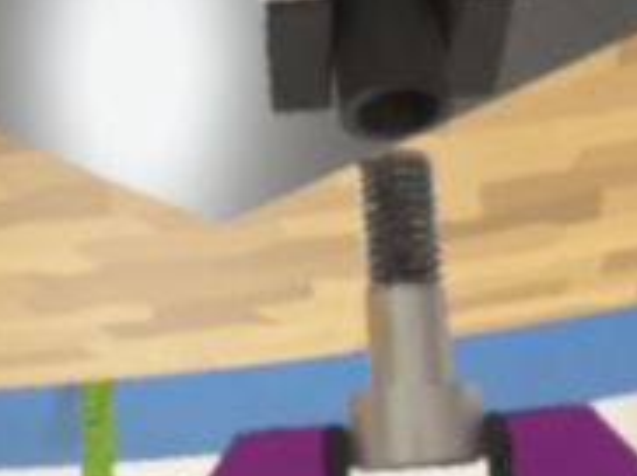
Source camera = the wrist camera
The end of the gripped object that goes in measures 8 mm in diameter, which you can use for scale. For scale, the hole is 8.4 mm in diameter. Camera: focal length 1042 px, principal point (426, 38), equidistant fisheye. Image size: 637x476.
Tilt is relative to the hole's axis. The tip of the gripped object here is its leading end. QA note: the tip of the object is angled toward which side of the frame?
Right
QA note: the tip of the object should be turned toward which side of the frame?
Left
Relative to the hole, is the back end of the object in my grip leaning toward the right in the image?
No
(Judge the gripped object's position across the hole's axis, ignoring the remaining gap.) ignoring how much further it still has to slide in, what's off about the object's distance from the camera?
it's too far
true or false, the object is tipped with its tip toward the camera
true
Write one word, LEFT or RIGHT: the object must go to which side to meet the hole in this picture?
RIGHT
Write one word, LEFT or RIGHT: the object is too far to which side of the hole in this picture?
LEFT
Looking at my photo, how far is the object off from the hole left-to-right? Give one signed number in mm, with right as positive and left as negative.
-1 mm
